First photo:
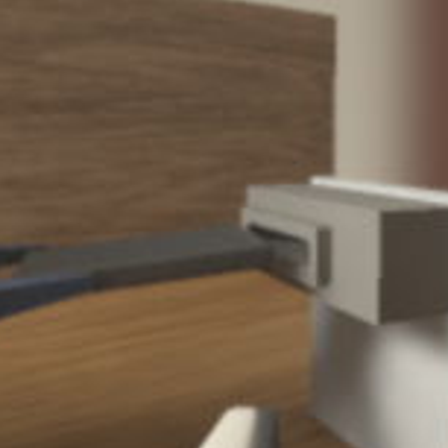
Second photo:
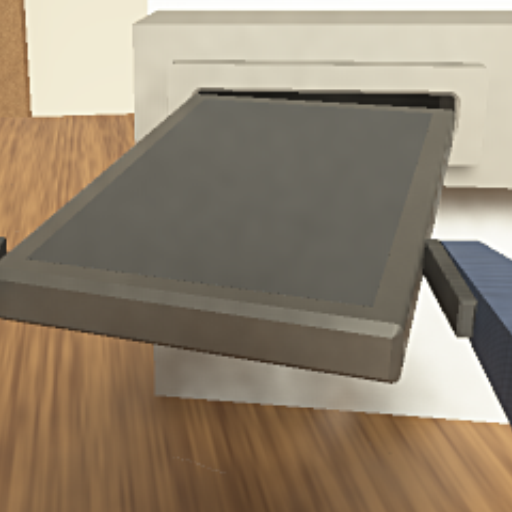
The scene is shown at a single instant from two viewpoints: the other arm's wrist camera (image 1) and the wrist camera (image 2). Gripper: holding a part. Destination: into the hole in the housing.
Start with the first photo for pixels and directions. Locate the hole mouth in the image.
(274, 243)
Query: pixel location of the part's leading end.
(255, 242)
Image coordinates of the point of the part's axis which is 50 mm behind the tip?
(138, 258)
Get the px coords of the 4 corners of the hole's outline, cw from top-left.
(247, 222), (308, 241), (308, 268), (247, 244)
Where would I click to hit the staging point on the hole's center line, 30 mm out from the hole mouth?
(208, 248)
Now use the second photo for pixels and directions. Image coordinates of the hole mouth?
(321, 114)
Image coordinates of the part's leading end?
(317, 118)
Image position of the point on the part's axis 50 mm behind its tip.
(265, 195)
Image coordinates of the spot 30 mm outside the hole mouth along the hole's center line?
(320, 143)
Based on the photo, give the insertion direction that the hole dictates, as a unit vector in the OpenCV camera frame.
[0.19, -0.34, 0.92]
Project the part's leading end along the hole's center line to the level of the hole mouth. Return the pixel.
(317, 111)
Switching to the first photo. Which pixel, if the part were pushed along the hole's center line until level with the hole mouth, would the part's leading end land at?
(274, 241)
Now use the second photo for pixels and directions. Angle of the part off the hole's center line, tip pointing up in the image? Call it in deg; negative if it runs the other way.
+5
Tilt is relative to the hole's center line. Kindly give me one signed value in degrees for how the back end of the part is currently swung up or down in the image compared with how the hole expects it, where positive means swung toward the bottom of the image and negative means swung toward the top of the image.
+5°
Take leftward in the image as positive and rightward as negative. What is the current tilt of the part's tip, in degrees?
-10°
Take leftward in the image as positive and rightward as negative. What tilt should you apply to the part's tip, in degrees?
10°
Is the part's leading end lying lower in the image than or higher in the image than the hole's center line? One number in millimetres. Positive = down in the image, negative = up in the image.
-0.6
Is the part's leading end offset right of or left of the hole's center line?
left
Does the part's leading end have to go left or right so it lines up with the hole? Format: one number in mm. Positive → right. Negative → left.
+1.0
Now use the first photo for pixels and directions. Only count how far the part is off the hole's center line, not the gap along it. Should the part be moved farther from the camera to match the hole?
No
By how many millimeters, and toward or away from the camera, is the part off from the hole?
0.8 mm away from the camera.
